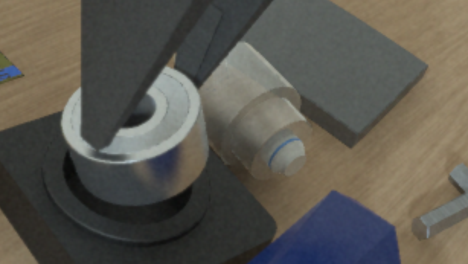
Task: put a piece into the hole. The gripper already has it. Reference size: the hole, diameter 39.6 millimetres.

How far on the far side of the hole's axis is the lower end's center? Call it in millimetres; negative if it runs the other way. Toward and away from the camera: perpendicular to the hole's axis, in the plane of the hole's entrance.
1
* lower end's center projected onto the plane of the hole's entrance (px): [136, 172]
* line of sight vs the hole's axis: 46°
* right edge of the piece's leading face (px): [208, 154]
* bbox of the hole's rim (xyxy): [62, 127, 192, 224]
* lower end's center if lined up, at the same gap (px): [133, 153]
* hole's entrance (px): [128, 173]
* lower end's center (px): [141, 153]
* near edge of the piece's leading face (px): [131, 205]
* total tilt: 22°
